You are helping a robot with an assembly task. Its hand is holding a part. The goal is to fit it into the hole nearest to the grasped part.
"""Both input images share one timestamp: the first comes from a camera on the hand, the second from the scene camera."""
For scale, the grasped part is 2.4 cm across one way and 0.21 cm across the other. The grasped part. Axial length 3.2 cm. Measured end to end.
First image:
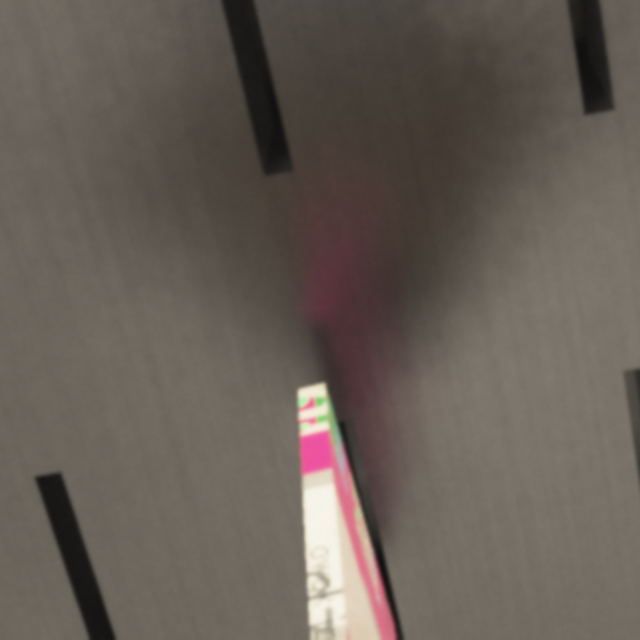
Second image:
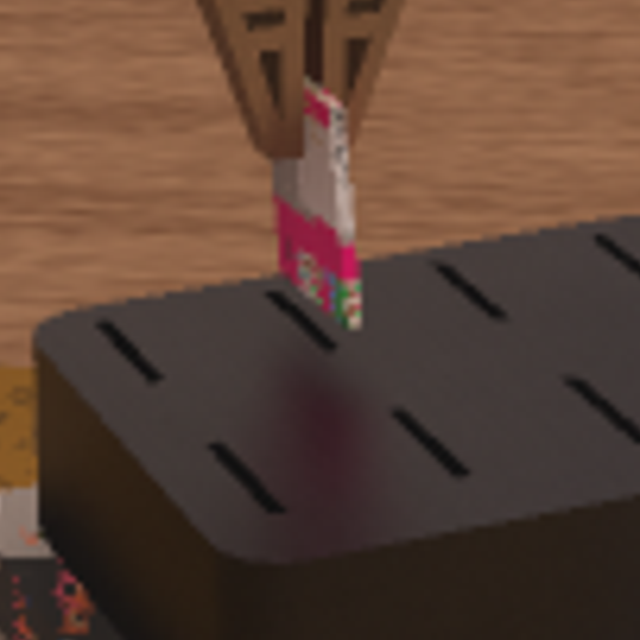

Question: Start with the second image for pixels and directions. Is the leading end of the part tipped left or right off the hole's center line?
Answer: Right
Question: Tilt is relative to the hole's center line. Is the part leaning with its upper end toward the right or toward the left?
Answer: Its upper end is leaning toward the left.
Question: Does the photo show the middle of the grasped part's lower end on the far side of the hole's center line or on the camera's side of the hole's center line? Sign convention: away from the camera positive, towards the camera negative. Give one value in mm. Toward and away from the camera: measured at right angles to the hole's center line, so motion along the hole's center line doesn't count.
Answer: -6.6
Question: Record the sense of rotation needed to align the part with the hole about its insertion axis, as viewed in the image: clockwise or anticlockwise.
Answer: clockwise
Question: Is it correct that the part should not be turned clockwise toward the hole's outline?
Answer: No
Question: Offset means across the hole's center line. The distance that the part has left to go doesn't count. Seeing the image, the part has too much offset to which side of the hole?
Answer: The right
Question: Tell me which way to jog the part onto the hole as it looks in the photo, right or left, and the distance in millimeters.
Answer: Left, 2.7 millimeters
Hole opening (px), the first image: (367, 540)
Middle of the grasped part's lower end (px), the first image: (347, 510)
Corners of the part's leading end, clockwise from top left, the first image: (298, 388), (324, 382), (393, 623), (368, 629)
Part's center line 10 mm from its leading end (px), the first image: (355, 589)
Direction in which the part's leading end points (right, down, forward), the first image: [-0.08, -0.35, 0.93]
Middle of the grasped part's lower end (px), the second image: (320, 300)
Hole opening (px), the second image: (301, 320)
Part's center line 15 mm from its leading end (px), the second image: (311, 197)
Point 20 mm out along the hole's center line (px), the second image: (298, 183)
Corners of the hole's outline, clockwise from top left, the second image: (263, 292), (279, 290), (341, 348), (324, 351)
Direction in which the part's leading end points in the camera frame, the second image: [0.06, 0.98, 0.21]
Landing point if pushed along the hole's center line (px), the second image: (321, 337)
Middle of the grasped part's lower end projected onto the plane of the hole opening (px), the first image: (347, 472)
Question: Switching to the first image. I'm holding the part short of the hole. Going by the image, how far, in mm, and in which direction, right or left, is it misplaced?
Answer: 1.6 mm, left
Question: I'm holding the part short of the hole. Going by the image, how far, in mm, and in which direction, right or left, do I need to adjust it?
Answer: 1.6 mm, right
